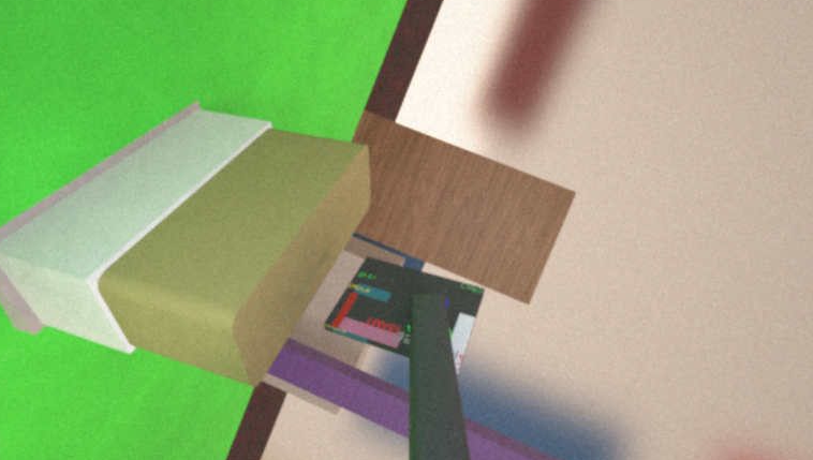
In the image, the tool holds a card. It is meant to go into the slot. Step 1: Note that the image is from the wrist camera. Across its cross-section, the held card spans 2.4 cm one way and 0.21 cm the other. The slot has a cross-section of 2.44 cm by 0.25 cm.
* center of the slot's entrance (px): [307, 282]
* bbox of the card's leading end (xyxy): [323, 256, 367, 329]
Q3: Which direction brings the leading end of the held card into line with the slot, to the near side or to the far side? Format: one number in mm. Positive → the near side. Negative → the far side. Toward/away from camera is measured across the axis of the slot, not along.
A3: 5.5
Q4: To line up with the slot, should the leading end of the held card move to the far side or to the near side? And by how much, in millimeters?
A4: near side, 5.5 mm
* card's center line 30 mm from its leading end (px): [464, 325]
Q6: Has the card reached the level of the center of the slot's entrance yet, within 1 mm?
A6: no
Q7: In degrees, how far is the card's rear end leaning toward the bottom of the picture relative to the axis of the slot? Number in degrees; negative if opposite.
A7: 2
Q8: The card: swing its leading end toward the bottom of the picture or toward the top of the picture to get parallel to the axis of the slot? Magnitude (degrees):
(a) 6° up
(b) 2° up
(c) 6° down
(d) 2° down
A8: d
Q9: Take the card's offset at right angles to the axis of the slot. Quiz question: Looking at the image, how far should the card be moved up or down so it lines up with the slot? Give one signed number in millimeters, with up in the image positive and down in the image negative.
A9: -0.6 mm
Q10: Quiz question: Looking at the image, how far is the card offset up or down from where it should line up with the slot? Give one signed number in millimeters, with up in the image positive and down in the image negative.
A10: +0.6 mm
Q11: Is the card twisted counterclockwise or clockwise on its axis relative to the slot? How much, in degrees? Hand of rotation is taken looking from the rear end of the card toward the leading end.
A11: 0°
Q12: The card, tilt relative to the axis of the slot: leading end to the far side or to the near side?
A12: far side
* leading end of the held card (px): [346, 290]
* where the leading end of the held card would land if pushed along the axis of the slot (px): [316, 282]
